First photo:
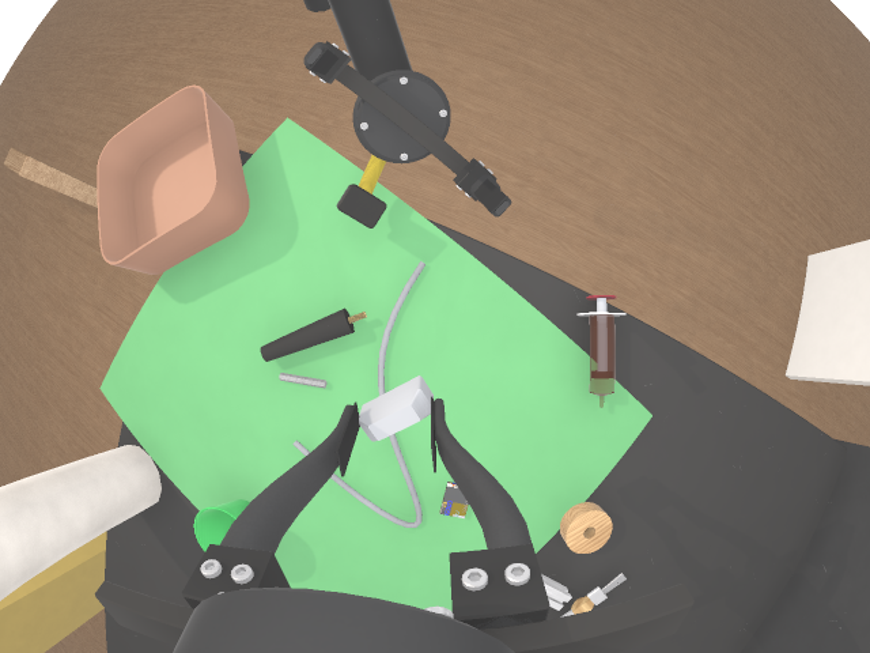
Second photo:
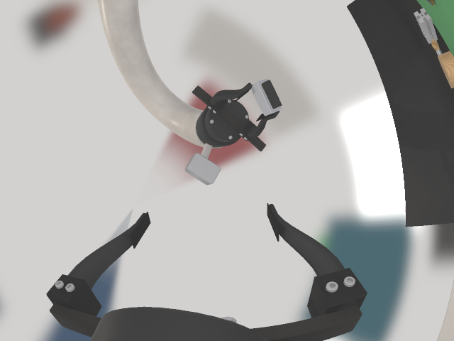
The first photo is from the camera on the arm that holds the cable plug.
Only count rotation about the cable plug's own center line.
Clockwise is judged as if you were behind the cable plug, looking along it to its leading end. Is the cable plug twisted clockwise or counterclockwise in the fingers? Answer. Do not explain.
Counterclockwise
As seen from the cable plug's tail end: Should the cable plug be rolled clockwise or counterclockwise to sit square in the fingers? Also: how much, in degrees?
25° clockwise
